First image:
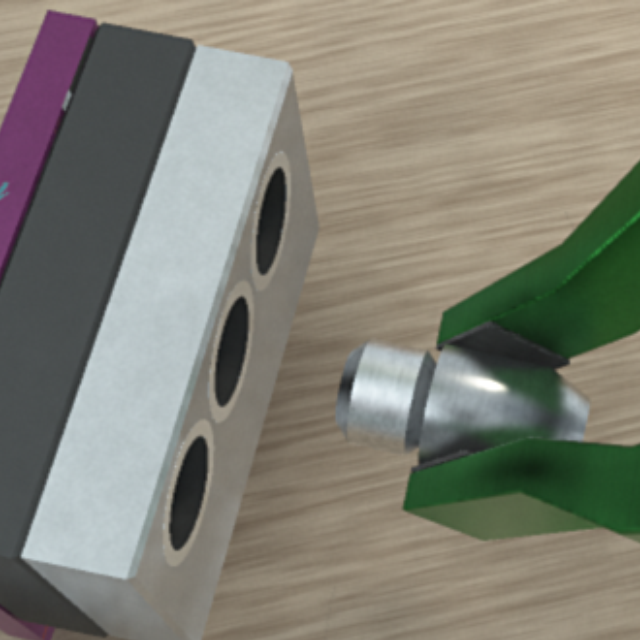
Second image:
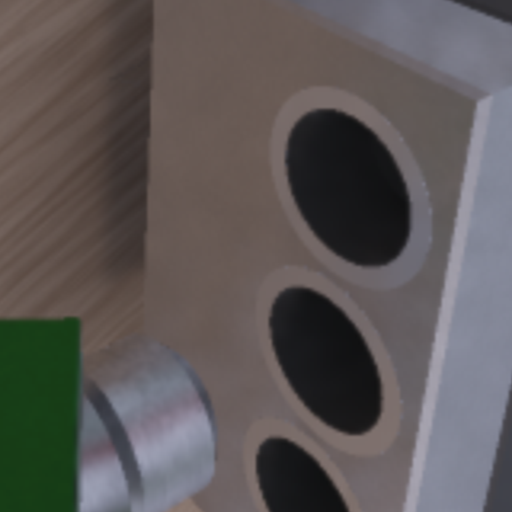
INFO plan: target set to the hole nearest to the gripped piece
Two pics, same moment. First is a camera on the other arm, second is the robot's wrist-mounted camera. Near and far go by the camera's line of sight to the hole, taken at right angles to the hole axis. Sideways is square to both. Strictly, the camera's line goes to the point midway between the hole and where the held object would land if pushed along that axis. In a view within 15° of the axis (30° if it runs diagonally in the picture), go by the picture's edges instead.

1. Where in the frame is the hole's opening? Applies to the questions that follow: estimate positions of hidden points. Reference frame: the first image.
(232, 351)

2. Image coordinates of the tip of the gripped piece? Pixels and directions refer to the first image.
(345, 387)

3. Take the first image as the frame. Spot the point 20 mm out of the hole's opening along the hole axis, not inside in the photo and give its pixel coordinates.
(358, 377)

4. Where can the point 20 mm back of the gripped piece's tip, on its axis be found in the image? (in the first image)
(470, 415)

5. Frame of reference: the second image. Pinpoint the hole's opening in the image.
(323, 359)

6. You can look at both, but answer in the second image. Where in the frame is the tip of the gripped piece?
(181, 401)

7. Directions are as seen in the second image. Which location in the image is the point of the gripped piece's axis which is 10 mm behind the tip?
(106, 441)

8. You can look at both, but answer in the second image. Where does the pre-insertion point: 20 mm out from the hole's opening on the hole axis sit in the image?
(189, 438)

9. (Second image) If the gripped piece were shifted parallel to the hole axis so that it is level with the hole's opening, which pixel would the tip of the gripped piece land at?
(297, 335)

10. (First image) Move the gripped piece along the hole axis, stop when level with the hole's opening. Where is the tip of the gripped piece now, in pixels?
(235, 365)

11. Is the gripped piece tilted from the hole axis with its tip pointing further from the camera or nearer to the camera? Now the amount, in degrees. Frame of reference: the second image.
1 degree further

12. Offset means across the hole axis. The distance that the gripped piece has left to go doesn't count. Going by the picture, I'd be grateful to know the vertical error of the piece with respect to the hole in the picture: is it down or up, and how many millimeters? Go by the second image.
Up, 3.6 mm

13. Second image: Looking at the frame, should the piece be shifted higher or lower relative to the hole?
Lower

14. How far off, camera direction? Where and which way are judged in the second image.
2.0 mm too far from the camera.

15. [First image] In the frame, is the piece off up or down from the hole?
down

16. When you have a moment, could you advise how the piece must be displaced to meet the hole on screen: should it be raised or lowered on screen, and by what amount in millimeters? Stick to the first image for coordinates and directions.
Raised, 2.0 mm
